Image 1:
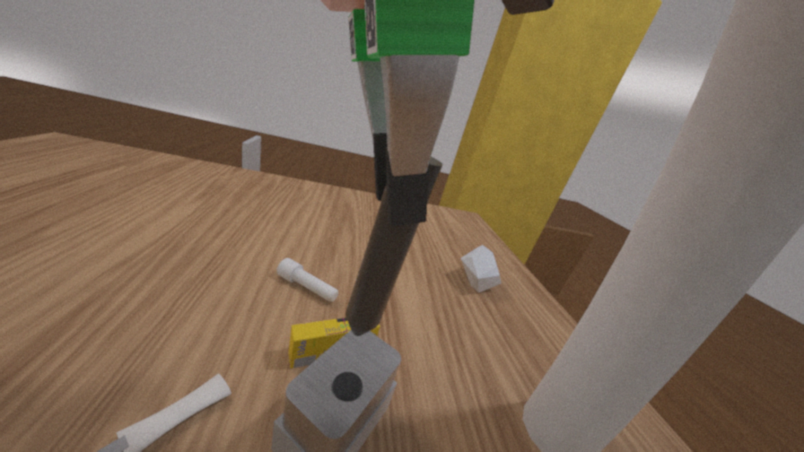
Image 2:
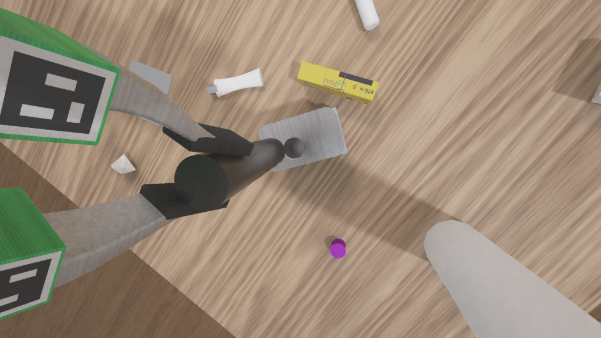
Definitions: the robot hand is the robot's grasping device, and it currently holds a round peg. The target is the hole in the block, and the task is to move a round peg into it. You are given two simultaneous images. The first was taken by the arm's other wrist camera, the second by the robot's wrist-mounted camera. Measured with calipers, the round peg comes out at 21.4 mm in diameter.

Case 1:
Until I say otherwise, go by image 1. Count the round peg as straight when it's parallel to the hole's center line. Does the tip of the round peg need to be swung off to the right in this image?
Yes.
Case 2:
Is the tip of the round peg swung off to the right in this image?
No.
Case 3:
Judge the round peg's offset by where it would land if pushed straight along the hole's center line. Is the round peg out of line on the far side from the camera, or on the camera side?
On the camera side, 1.6 mm.
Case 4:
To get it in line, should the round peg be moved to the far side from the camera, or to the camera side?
To the far side from the camera, 1.6 mm.
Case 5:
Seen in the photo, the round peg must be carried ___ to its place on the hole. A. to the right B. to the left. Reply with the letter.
A
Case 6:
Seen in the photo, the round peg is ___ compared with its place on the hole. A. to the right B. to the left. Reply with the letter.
B
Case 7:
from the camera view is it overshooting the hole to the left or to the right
to the left
